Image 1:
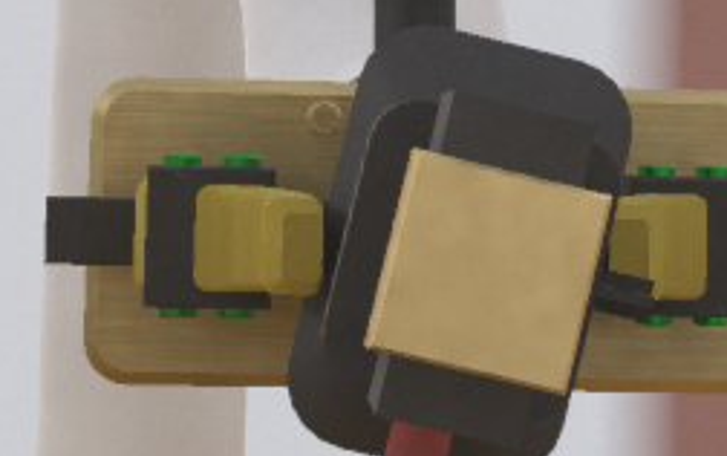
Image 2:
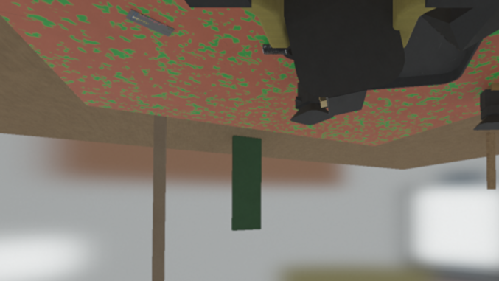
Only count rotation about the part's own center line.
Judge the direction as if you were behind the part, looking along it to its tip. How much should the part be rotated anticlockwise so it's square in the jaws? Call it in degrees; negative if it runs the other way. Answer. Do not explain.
-12

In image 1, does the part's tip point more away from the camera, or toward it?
toward

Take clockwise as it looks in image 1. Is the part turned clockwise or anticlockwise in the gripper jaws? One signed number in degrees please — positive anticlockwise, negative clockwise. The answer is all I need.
-12
